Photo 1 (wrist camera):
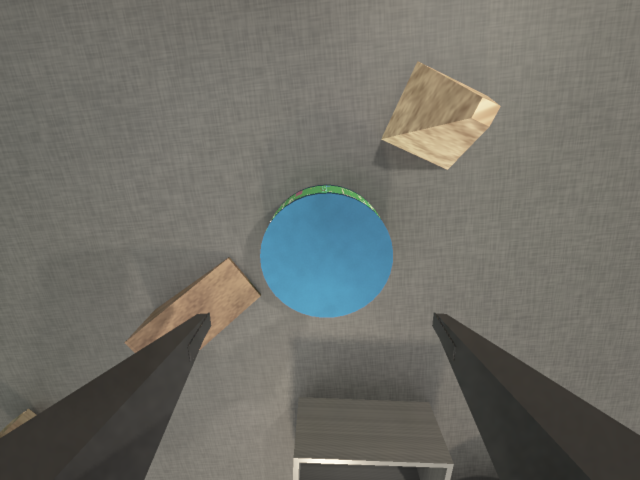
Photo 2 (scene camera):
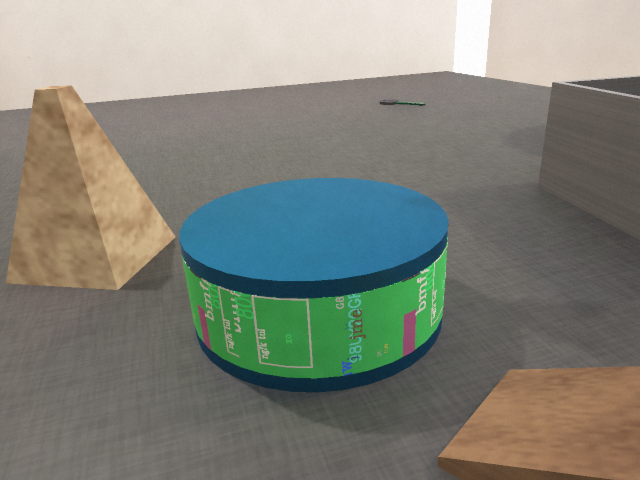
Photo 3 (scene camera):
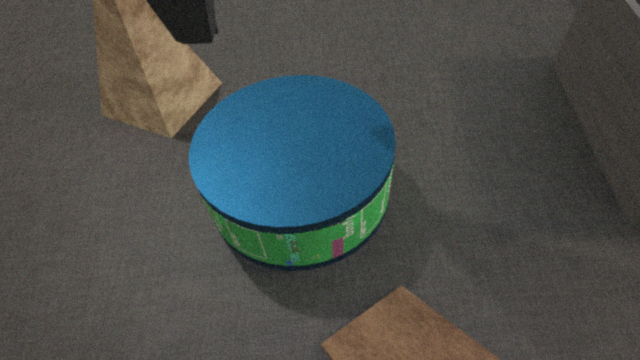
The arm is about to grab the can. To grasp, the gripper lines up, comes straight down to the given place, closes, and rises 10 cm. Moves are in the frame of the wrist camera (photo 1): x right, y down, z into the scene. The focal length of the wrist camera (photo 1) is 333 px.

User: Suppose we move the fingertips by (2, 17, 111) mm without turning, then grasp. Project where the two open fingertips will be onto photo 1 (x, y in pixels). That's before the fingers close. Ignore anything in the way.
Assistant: (262, 306) and (385, 306)

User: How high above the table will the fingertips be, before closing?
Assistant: 13 mm

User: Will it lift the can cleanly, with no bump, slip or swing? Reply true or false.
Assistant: false

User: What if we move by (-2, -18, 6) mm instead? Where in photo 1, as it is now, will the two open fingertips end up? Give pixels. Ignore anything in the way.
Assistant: (210, 274) and (423, 274)

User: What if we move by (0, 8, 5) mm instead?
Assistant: (214, 334) and (428, 334)

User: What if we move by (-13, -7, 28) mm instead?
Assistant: (202, 291) and (386, 291)

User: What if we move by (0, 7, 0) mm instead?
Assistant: (210, 337) and (432, 337)

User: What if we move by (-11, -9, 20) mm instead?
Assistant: (202, 289) and (395, 289)

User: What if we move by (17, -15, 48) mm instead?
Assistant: (270, 271) and (434, 271)

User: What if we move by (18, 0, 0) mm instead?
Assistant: (255, 319) and (478, 319)
